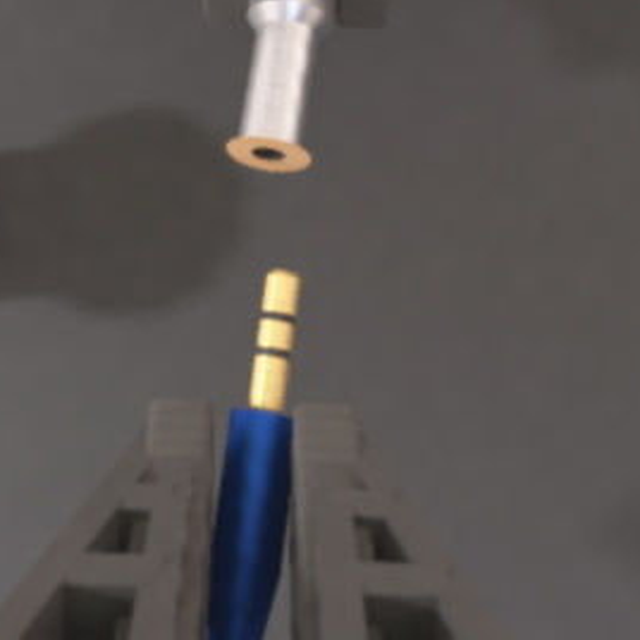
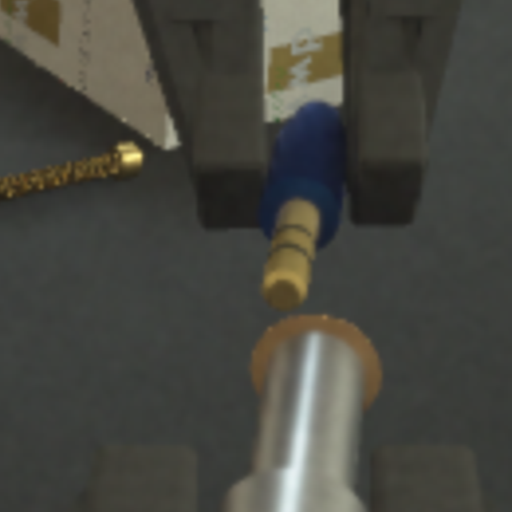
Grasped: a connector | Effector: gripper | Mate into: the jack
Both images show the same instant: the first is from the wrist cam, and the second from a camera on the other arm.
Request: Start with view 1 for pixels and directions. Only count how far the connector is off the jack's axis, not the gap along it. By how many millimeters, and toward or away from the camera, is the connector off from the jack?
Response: 2 mm away from the camera.
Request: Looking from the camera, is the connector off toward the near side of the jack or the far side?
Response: Far side
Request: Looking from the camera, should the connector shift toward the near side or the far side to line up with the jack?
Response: Near side
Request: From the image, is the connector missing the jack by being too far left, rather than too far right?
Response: No
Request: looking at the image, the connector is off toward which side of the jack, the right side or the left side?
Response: the right side
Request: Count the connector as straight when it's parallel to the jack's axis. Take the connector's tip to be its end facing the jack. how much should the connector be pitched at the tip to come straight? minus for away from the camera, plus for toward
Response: -6°
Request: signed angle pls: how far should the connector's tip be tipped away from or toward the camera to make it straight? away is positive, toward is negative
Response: +6°
